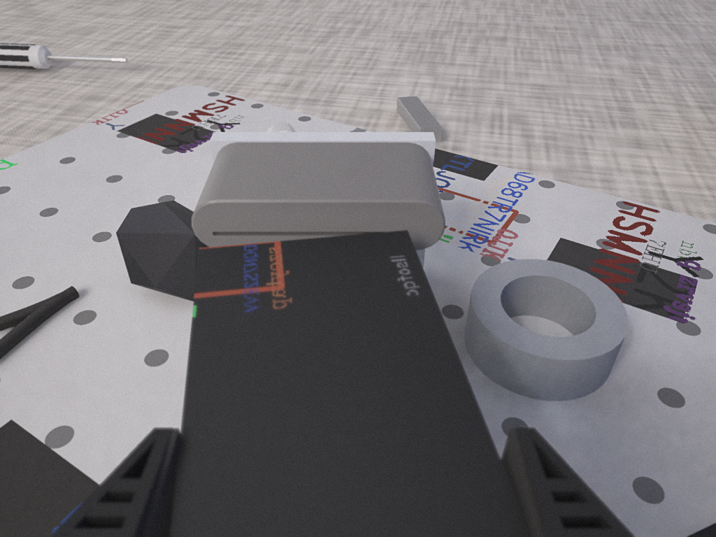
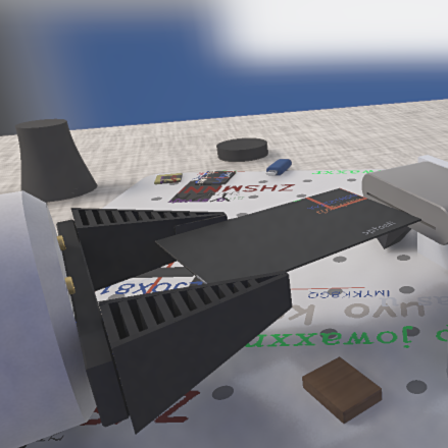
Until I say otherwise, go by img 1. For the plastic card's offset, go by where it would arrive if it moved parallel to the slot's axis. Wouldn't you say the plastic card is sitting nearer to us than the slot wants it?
Yes
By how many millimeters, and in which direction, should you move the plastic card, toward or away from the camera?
5.3 mm away from the camera
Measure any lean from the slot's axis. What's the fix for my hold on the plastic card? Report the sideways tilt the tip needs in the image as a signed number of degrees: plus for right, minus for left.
9°
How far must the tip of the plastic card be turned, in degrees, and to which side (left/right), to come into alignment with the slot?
9 degrees, right
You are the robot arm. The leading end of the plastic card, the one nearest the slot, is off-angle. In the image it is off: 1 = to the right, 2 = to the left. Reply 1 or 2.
2
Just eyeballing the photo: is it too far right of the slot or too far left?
It's too far left.
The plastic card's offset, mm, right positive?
-1.0 mm
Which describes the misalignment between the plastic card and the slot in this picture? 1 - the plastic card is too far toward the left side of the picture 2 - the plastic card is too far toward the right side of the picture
1
